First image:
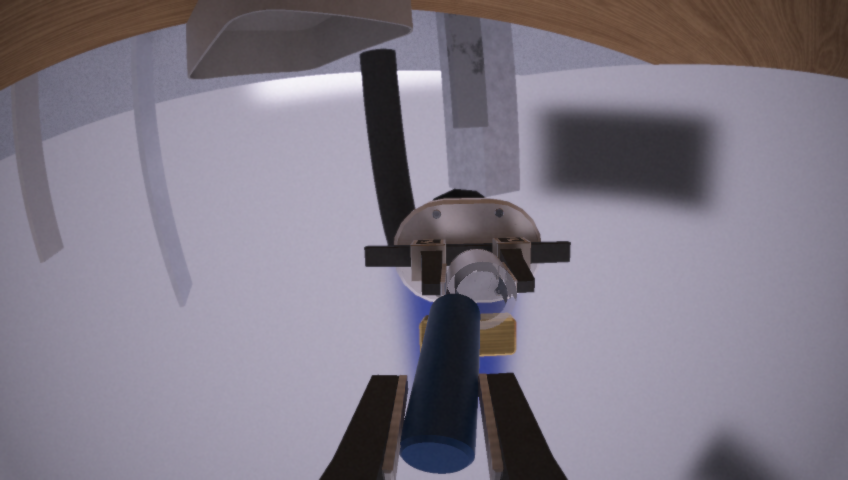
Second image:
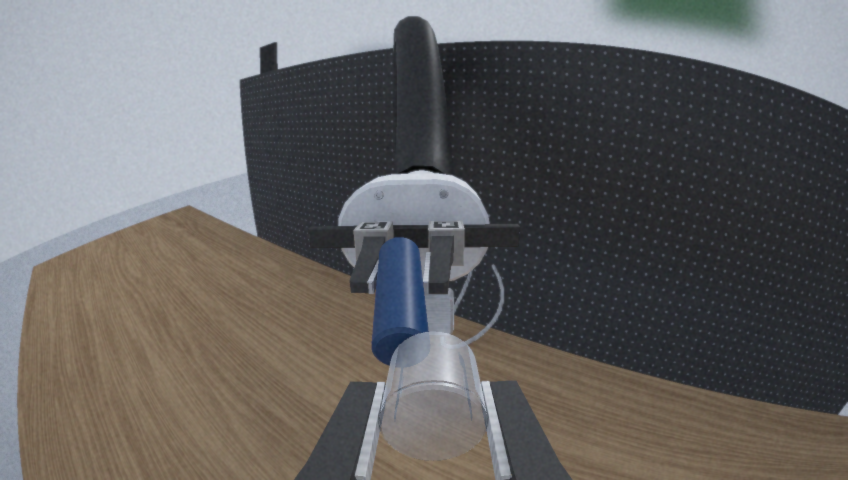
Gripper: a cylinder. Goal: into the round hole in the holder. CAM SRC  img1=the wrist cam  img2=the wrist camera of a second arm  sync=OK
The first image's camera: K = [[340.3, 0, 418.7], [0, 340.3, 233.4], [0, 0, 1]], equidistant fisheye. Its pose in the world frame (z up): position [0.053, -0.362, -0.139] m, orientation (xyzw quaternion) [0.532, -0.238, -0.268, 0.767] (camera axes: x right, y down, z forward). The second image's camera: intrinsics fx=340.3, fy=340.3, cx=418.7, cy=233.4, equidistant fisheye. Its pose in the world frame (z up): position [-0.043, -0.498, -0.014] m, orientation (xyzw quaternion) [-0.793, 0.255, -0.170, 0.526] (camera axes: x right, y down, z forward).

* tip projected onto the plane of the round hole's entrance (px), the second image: (400, 355)
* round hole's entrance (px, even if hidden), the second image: (433, 368)
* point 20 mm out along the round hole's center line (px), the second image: (433, 335)
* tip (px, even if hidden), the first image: (455, 312)
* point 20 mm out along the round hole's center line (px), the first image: (488, 319)
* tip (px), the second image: (401, 351)
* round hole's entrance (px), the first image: (481, 296)
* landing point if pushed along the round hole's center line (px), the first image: (455, 310)
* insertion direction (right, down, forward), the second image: [-0.04, 0.20, -0.98]
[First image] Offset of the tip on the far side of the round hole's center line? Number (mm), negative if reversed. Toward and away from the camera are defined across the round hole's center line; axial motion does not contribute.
3.1
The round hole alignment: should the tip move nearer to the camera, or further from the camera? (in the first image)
nearer
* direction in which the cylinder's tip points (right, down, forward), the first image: [0.16, -0.39, 0.91]
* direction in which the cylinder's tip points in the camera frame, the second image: [0.06, 0.45, -0.89]
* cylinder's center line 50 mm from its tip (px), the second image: (399, 259)
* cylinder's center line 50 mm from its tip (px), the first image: (437, 443)
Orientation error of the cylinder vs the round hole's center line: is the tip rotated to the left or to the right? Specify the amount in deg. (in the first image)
right, 7°
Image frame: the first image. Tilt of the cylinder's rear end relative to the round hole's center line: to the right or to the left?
left
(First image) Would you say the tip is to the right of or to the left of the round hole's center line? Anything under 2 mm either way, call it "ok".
left
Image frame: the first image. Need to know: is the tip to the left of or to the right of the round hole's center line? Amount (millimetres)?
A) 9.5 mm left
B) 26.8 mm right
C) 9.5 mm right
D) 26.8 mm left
A
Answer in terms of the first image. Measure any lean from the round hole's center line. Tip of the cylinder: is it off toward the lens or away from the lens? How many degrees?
Toward the lens, 15°
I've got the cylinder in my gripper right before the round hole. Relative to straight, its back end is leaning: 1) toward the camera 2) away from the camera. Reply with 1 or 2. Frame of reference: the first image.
2
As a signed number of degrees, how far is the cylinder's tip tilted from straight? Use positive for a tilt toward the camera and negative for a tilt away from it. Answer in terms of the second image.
-15°
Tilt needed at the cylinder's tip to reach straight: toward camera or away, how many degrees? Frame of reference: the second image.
Toward, 15°
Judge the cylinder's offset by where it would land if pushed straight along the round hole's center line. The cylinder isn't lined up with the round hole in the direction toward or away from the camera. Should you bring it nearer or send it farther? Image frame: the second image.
Farther
